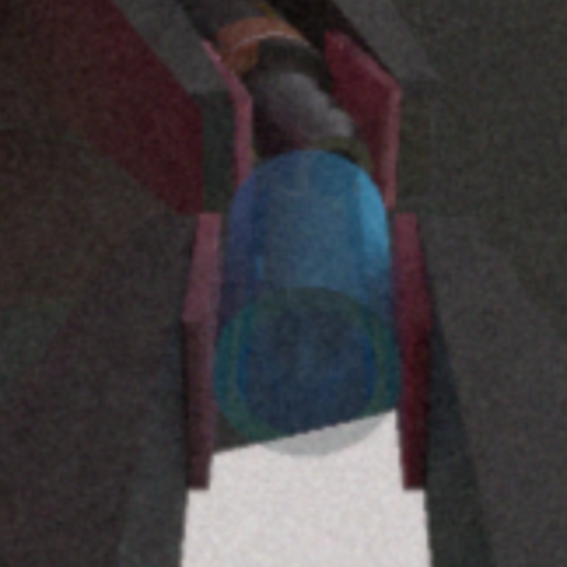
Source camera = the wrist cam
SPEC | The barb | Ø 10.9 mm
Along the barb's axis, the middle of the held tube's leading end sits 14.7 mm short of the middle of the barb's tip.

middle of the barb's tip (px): (334, 172)
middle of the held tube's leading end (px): (307, 222)
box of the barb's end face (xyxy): [296, 135, 372, 209]
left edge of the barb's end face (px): (296, 177)
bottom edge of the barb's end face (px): (334, 209)
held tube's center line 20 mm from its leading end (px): (306, 306)
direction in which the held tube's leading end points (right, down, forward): [-0.02, -0.46, 0.89]
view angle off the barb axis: 26.8 degrees
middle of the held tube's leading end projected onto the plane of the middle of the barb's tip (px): (268, 171)
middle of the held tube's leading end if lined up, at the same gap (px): (377, 223)

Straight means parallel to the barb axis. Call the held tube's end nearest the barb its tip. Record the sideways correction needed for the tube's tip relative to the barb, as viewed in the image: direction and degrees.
Left, 16.2°

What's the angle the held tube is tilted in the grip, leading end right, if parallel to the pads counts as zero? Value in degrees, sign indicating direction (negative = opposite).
0.0

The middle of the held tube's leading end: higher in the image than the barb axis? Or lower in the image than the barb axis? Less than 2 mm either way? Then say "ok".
ok

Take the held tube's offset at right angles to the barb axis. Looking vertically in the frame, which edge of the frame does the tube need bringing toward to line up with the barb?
The bottom edge
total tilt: 16.2 degrees
